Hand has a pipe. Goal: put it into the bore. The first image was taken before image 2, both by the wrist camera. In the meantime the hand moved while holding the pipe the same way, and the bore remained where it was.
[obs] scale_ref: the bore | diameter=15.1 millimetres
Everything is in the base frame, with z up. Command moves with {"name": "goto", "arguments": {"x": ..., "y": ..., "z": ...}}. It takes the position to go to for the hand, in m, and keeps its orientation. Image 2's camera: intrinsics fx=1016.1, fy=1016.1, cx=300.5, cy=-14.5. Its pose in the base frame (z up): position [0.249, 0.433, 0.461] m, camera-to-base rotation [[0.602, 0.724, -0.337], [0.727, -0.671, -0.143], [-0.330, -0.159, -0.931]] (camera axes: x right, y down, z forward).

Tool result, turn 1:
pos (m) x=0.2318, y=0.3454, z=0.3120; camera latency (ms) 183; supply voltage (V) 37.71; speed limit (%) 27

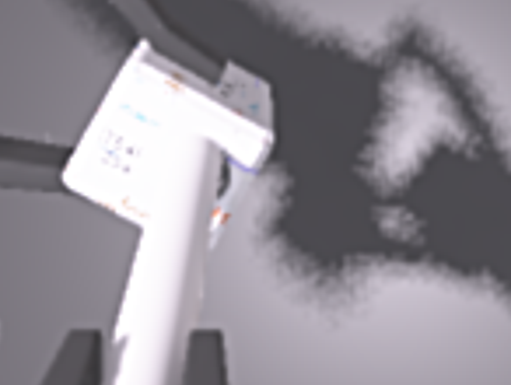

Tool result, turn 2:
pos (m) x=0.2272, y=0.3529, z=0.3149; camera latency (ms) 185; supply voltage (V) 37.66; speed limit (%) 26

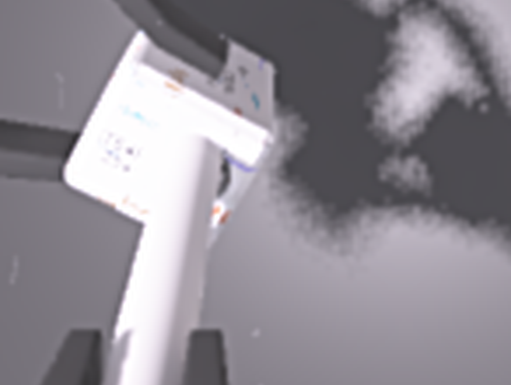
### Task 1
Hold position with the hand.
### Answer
{"name": "goto", "arguments": {"x": 0.2272, "y": 0.3529, "z": 0.3149}}
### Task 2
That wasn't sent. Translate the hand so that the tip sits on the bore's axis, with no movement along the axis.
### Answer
{"name": "goto", "arguments": {"x": 0.2305, "y": 0.3507, "z": 0.3130}}
